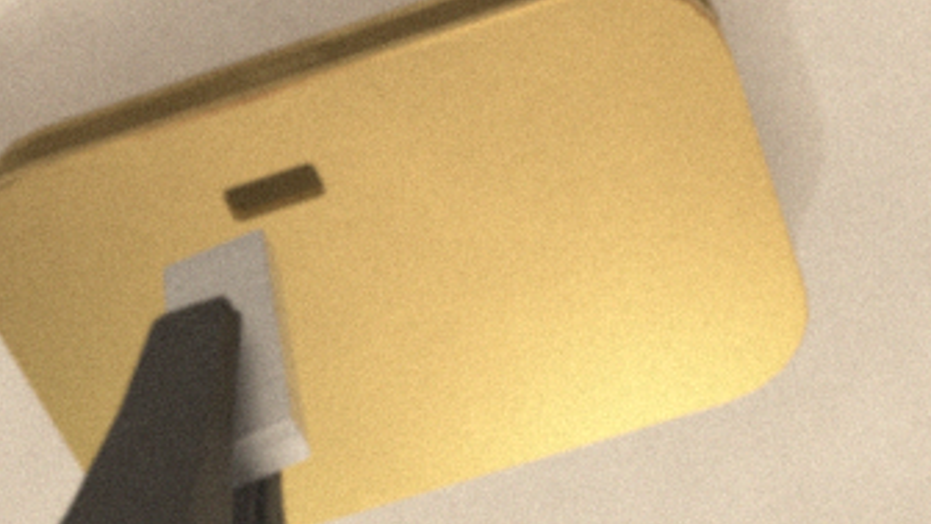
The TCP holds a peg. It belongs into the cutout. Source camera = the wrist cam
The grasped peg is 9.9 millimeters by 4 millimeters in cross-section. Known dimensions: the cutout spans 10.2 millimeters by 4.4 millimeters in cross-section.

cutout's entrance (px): (274, 192)
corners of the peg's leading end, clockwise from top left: (160, 268), (263, 226), (280, 261), (178, 303)
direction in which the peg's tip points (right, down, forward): [-0.19, -0.44, 0.88]
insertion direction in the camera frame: [-0.06, -0.49, 0.87]
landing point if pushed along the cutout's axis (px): (237, 134)
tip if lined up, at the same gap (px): (262, 326)
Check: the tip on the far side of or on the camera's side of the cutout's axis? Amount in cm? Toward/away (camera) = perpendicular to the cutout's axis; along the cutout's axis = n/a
0.65 cm to the camera's side
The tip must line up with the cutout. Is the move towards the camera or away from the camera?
away
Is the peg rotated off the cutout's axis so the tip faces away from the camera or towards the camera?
away
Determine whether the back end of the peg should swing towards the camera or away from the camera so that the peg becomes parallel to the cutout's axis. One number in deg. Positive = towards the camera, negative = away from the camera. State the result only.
-4
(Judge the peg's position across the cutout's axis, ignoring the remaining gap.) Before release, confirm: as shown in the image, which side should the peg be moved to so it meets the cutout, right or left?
Right
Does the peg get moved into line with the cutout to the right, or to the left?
right
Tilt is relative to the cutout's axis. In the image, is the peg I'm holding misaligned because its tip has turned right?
No
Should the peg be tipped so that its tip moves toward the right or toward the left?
Its tip should move toward the right.
